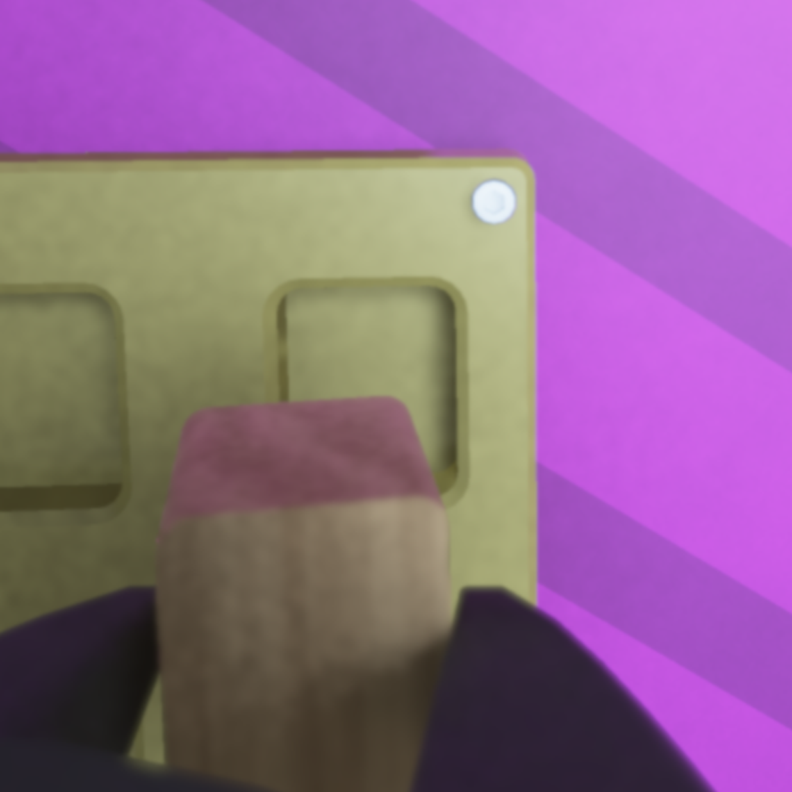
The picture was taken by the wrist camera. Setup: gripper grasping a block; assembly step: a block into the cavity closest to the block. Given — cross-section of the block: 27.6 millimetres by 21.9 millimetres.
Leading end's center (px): [301, 536]
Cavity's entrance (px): [367, 397]
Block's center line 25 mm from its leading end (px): [309, 658]
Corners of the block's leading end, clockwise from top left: [180, 408], [410, 393], [414, 655], [191, 681]
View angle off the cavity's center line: 17.1°
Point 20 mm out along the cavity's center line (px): [355, 447]
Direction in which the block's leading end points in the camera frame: [-0.24, -0.12, 0.96]
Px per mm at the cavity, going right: 7.6
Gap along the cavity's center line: 0.0424 m
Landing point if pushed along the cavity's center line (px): [341, 408]
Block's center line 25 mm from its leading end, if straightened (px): [261, 662]
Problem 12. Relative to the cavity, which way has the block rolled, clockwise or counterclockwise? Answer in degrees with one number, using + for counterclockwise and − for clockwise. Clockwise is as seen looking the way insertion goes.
0.0
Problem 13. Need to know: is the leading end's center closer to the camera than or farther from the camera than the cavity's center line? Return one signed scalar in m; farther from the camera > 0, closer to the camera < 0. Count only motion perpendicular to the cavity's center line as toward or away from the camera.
0.0022
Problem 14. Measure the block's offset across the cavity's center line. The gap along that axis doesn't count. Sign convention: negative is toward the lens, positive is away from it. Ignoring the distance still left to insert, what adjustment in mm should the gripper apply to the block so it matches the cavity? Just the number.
-2.2
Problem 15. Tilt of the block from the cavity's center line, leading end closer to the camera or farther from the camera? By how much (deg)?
Farther, 2.5°
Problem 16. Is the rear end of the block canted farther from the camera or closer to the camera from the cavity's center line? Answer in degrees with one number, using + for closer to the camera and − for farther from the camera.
2.5
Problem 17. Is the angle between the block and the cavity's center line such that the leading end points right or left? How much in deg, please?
Left, 8.0°
